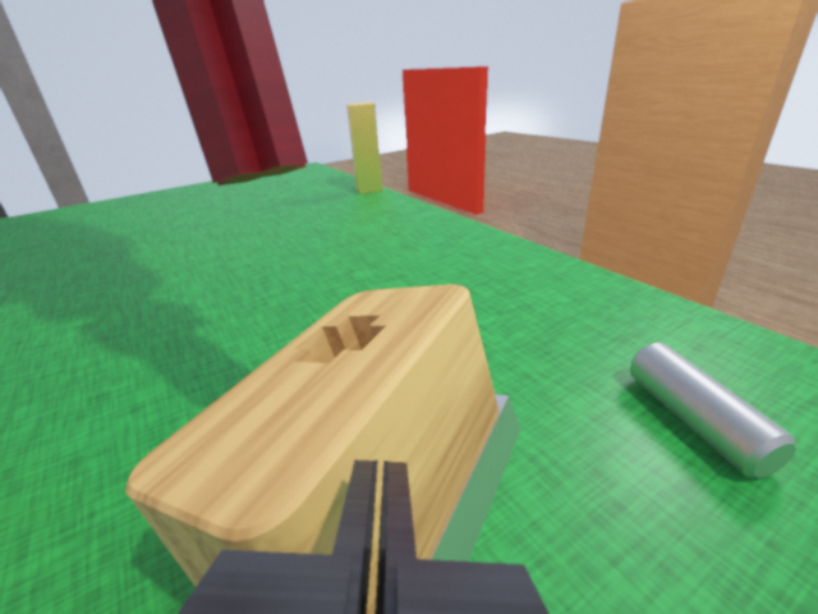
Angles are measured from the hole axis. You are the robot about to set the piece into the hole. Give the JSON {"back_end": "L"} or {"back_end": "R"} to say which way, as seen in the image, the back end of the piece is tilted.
{"back_end": "R"}
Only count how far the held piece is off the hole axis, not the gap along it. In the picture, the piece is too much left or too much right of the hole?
Too much left
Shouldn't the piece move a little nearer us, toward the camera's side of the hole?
Yes
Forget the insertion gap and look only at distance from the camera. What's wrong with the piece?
Too far from the camera.
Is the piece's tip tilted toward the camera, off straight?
Yes.
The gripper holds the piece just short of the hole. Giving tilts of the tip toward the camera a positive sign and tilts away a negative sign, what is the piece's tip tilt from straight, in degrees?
+6°
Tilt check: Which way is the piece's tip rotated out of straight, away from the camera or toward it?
The tip is rotated 6° toward the camera.
